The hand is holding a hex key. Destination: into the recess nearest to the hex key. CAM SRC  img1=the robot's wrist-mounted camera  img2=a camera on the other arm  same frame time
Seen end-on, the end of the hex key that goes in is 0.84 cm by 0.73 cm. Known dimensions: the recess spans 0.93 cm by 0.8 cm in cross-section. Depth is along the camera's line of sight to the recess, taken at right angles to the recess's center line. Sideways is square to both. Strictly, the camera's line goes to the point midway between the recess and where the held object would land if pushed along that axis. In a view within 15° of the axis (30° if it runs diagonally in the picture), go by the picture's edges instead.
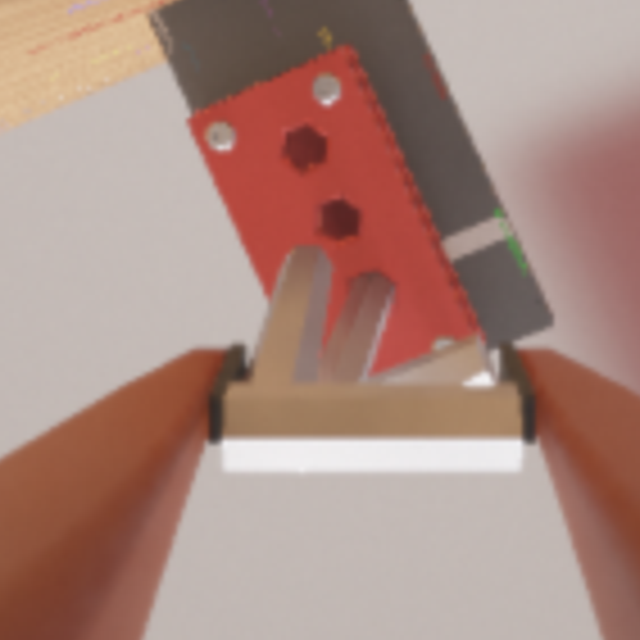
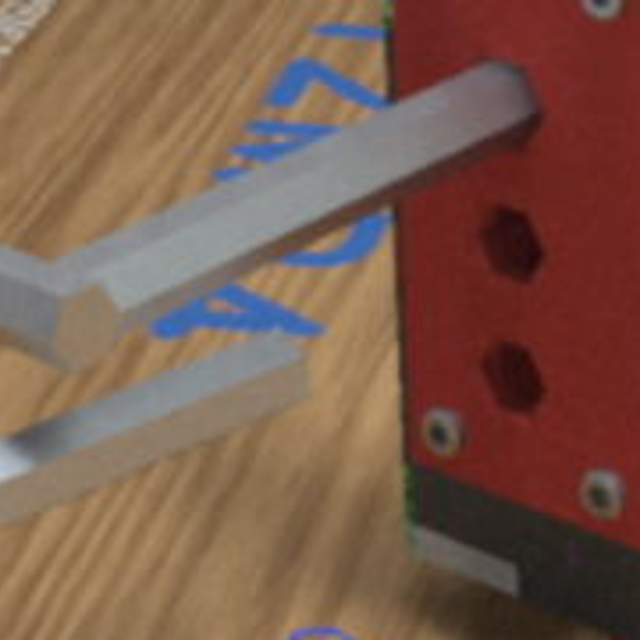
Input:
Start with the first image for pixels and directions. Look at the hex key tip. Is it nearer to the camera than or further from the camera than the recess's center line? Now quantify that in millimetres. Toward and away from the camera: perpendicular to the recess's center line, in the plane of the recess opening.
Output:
Nearer, 0.5 mm
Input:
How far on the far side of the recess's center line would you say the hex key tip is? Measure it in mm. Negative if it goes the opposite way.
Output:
-0.5
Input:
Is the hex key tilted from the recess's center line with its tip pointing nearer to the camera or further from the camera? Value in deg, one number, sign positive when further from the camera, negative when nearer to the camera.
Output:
6
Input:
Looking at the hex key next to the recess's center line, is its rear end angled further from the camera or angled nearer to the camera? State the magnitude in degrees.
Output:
Nearer, 6°
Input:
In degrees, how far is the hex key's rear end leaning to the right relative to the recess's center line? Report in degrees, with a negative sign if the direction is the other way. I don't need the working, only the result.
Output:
4
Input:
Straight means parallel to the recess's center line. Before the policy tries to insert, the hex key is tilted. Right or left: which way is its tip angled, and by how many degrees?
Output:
Left, 4 degrees
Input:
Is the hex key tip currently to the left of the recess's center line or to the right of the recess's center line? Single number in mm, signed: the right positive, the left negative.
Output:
-0.6
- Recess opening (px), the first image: [338, 221]
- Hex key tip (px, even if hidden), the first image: [307, 266]
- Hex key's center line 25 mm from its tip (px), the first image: [297, 306]
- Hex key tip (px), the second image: [287, 365]
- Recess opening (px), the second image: [505, 245]
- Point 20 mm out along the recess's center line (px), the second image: [378, 311]
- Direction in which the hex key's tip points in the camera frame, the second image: [0.69, -0.44, 0.57]
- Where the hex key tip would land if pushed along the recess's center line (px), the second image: [505, 252]
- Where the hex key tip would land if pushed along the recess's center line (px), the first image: [336, 218]
